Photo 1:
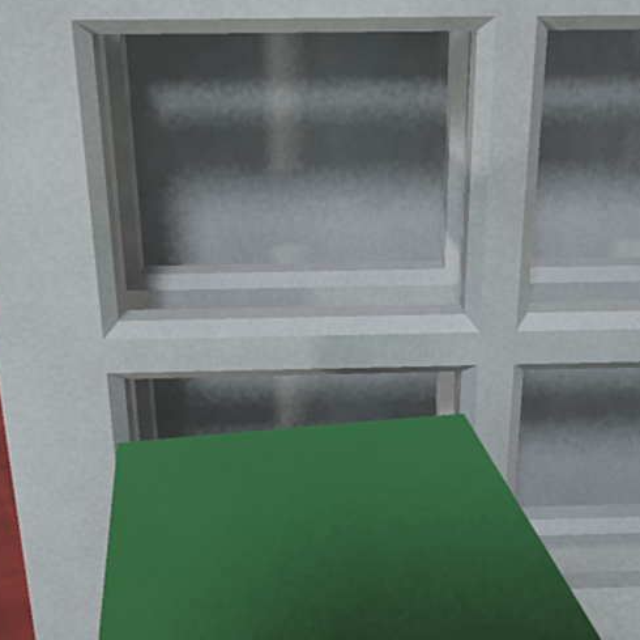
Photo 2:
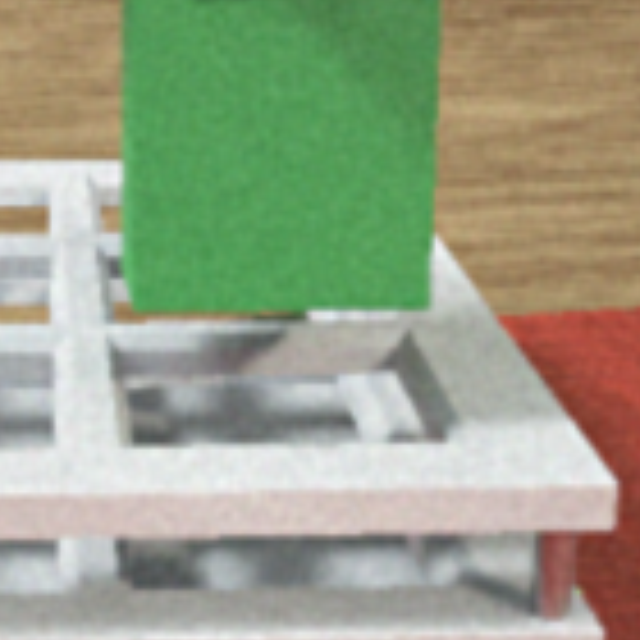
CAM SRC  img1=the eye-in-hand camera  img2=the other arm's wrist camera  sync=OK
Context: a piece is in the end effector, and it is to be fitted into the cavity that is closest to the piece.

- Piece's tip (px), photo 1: x=297, y=541
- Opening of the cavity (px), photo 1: x=296, y=498
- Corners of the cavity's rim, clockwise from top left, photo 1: x=121, y=385, x=463, y=377, x=453, y=600, x=142, y=610
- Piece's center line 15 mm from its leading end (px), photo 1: x=312, y=615
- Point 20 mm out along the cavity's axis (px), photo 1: x=296, y=586
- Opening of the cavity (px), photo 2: x=275, y=383
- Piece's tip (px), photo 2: x=265, y=290
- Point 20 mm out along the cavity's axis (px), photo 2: x=279, y=235
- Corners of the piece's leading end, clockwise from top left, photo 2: x=121, y=273, x=378, y=270, x=431, y=310, x=133, y=313
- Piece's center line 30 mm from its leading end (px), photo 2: x=268, y=54
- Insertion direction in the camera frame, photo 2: [0.01, 0.91, 0.42]
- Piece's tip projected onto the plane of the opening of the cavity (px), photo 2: x=262, y=383
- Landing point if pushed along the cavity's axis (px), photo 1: x=297, y=489

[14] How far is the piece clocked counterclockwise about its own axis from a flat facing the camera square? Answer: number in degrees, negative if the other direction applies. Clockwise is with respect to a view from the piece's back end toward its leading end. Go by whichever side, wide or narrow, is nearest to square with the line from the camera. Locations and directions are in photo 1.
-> -9.2

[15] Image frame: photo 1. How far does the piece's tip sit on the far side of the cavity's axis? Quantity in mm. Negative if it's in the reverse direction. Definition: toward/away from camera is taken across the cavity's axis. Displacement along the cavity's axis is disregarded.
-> -1.7

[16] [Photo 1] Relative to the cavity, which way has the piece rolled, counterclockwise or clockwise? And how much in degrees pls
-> Clockwise, 0.4°

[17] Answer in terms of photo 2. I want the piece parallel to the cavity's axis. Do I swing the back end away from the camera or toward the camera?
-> Toward
